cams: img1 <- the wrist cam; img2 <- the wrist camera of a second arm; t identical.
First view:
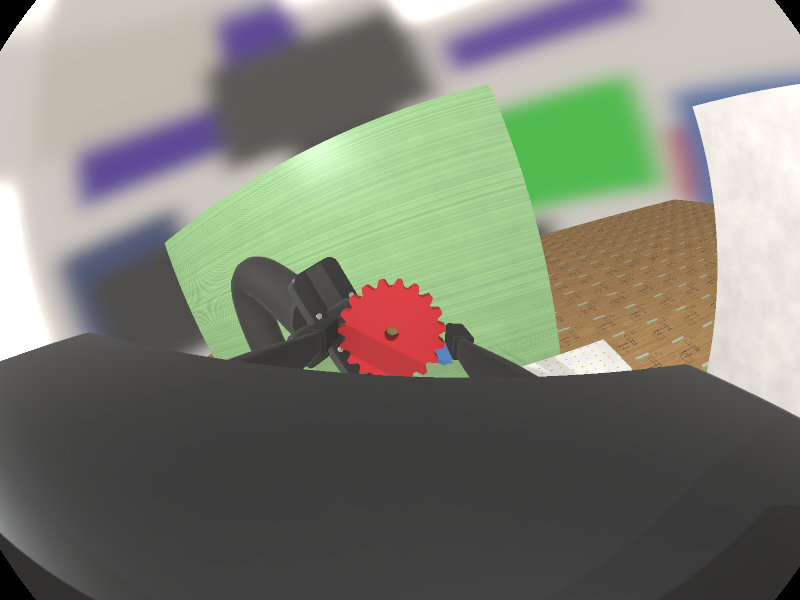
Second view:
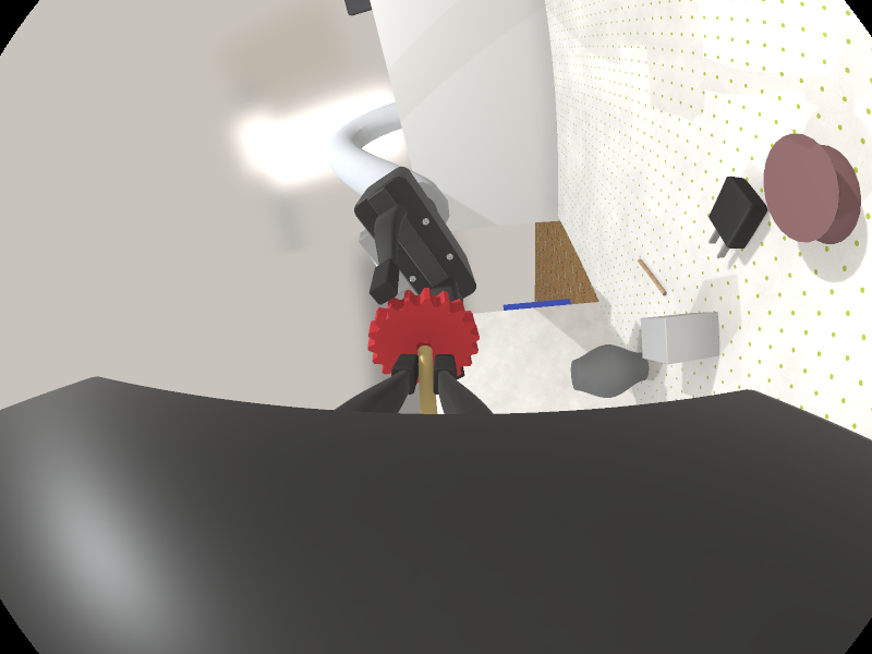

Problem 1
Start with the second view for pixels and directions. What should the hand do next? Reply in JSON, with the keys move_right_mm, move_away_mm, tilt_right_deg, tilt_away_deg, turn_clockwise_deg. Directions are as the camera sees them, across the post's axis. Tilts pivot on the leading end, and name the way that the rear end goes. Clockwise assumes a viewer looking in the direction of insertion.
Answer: {"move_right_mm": 0.4, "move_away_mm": -0.4, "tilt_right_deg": 0, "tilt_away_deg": 0, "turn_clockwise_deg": 0}
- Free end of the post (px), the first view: (392, 329)
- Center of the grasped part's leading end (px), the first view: (392, 329)
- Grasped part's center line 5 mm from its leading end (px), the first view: (391, 332)
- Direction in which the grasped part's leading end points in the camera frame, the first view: [0.01, -0.14, 0.99]
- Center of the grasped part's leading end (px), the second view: (423, 347)
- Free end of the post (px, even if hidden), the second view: (424, 349)
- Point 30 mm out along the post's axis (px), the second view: (422, 312)
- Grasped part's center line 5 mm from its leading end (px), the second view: (423, 340)
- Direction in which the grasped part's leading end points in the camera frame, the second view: [0.07, 0.59, -0.80]
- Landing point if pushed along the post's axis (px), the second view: (423, 350)
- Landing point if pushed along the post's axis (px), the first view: (392, 328)
